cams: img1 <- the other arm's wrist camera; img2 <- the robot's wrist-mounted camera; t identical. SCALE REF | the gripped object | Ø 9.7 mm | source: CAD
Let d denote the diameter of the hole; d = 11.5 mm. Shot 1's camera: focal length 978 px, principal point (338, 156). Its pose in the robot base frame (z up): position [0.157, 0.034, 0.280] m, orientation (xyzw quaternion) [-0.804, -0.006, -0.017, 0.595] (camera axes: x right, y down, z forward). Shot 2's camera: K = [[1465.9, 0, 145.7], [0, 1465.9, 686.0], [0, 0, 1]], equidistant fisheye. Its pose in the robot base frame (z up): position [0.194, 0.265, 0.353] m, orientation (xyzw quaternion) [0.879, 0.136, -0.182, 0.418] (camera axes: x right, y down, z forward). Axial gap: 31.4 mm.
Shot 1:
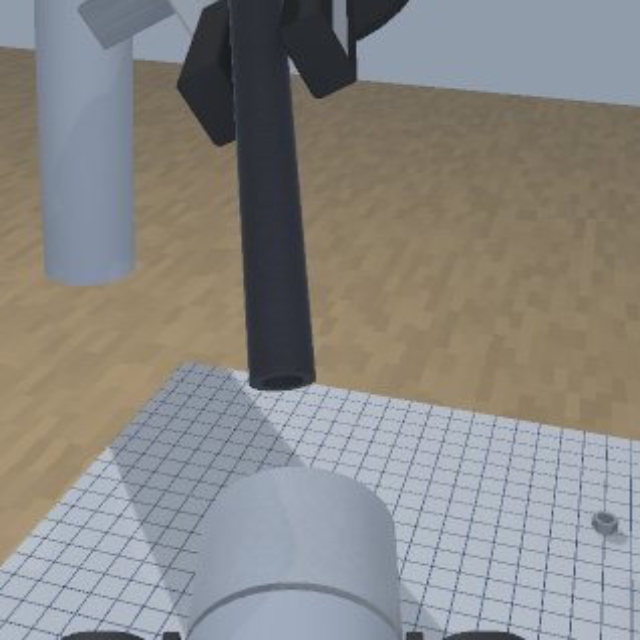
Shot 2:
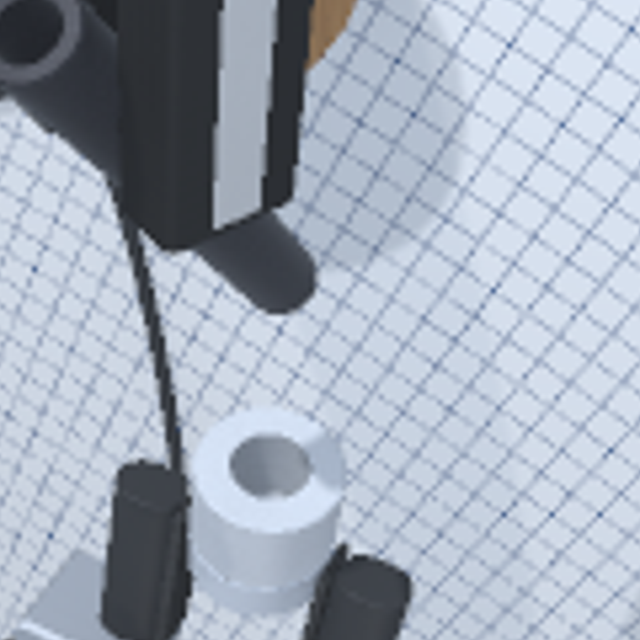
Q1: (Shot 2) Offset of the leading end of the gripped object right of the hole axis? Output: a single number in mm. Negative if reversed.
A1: -1.4

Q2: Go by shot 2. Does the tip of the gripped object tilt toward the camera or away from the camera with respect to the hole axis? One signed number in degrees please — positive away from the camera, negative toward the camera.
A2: 30

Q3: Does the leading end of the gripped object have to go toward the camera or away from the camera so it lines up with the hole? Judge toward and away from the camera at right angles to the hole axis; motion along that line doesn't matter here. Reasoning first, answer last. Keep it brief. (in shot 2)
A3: Shot 2: tip at (280, 278), hole at (270, 466)
Shot 1: tip at (282, 381), hole at (298, 534)
Let g be the gap along the axis, d the offset away from shot 2's camera, and s the offset to the right in shot 2
s ≈ -1.4 mm
In shot 2 it looks 23.7 mm out along the axis: 0.6 g + 0.8 d = 23.7
In shot 1 it looks 20.4 mm out along the axis: 0.76 g - 0.62 d - 0.2 s = 20.4
Solving: g = 31.4 mm, d = 6.1 mm
So: Toward

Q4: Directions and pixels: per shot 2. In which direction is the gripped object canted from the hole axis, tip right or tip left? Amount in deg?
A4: 16 degrees right
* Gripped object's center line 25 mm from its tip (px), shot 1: (271, 223)
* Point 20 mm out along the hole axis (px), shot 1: (303, 410)
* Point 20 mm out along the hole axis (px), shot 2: (281, 374)
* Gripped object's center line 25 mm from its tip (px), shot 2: (222, 219)
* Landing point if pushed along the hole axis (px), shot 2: (264, 430)
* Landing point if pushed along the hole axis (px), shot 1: (270, 566)

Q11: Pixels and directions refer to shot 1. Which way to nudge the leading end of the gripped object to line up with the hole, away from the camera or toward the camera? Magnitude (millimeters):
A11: 5.5 mm toward

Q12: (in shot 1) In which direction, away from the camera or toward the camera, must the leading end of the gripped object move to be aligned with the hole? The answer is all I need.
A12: Toward
